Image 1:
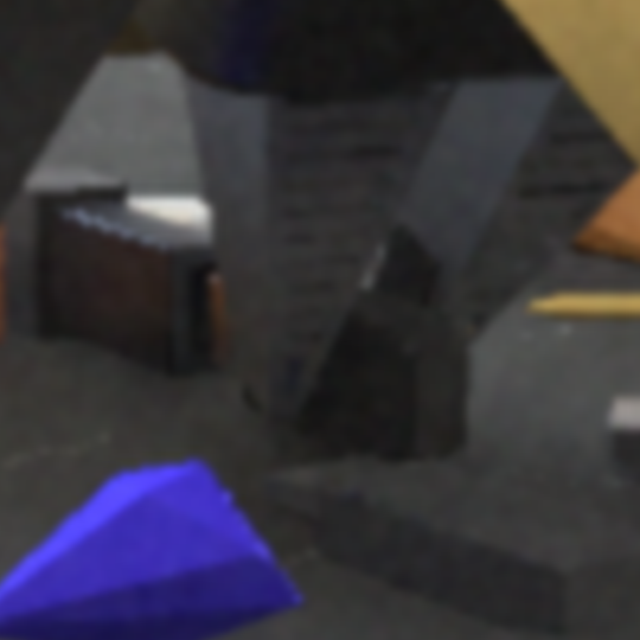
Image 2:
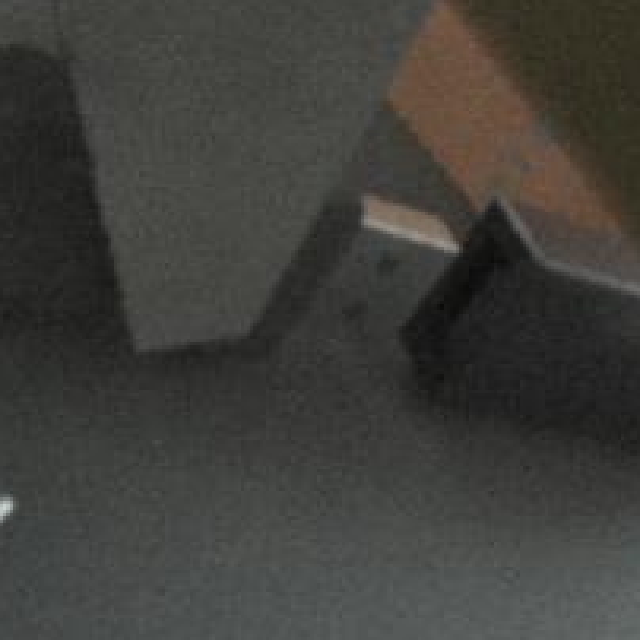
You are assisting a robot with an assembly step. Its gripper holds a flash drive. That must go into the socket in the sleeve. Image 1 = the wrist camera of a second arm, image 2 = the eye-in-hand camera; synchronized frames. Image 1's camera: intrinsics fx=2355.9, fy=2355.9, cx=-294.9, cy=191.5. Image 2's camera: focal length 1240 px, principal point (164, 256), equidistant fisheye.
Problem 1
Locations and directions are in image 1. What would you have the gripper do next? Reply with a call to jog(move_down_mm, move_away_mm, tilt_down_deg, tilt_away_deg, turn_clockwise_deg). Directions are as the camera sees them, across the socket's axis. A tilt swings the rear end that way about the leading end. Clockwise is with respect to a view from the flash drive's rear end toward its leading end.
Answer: jog(0.0, 0.0, 0, 0, 0)
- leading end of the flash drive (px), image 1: (228, 318)
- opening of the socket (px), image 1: (204, 309)
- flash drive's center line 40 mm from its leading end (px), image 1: (408, 388)
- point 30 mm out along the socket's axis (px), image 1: (332, 358)
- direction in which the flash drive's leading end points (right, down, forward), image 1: [-0.30, -0.15, 0.94]
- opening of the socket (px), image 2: (464, 299)
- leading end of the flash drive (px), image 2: (414, 285)
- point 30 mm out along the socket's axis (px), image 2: (175, 220)
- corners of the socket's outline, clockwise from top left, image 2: (491, 230), (513, 265), (436, 365), (418, 329)
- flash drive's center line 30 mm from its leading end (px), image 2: (107, 200)
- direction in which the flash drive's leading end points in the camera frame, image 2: [0.88, 0.23, 0.42]
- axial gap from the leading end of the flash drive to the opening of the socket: 6 mm
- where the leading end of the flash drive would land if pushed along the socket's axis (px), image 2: (464, 299)
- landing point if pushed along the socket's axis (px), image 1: (205, 309)
